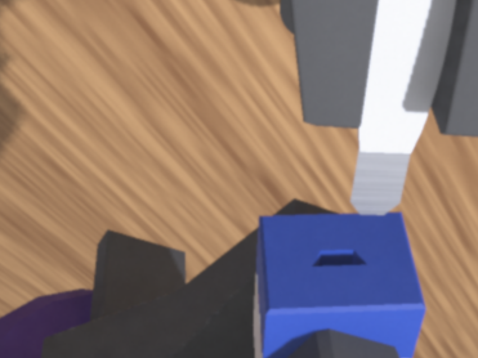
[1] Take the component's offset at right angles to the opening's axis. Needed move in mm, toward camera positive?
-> 1.0 mm
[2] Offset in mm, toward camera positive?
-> -1.0 mm
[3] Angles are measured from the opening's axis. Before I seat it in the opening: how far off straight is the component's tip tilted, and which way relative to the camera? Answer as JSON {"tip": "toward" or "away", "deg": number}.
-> {"tip": "toward", "deg": 5}
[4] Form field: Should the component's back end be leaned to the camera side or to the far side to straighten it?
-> The back end should be leaned 5° to the camera side.
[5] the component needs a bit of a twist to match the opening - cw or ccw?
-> ccw
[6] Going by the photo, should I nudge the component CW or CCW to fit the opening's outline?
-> Nudge it 3° CCW.
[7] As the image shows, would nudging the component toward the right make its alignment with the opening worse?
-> Yes
